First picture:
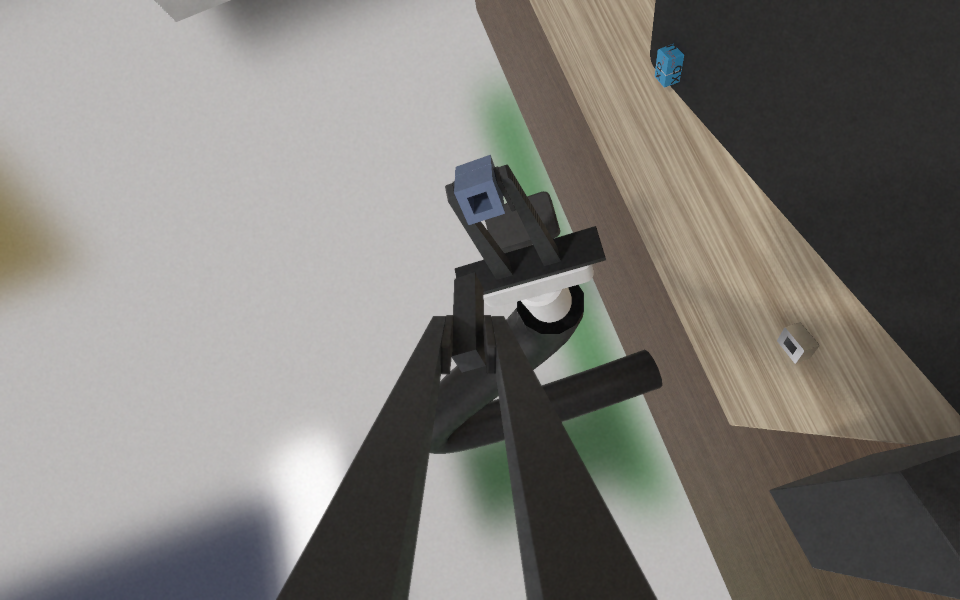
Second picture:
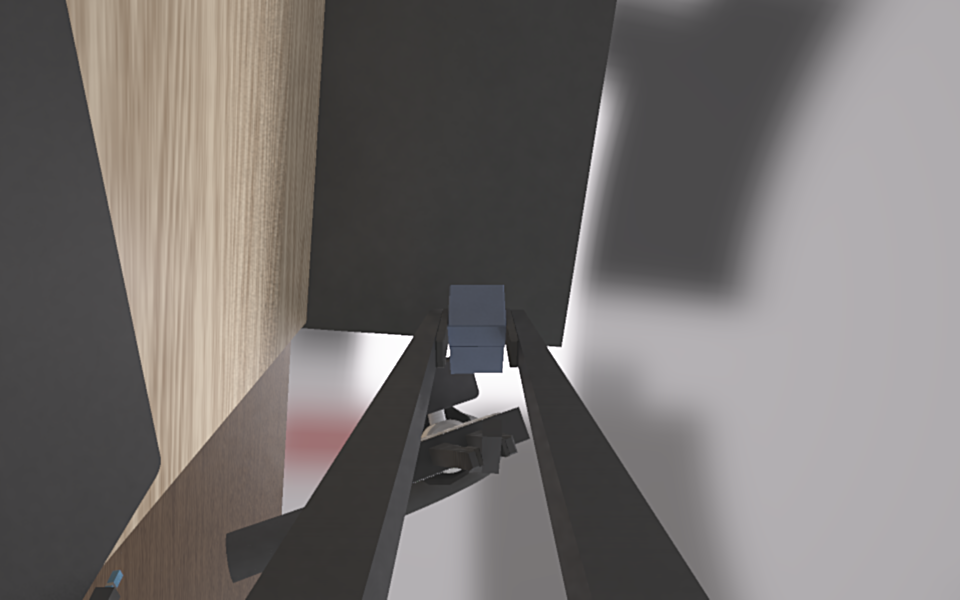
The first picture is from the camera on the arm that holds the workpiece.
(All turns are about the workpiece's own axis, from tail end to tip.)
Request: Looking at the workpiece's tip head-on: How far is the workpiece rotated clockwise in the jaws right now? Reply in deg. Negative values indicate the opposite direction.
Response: 23

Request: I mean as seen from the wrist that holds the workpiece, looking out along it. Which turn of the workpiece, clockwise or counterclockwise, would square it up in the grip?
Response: clockwise

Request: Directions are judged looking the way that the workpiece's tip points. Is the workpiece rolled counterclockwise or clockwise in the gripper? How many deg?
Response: 23° counterclockwise

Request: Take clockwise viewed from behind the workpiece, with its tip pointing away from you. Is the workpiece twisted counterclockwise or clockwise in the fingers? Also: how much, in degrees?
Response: 23° counterclockwise

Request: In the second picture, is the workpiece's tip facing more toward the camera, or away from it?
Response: toward
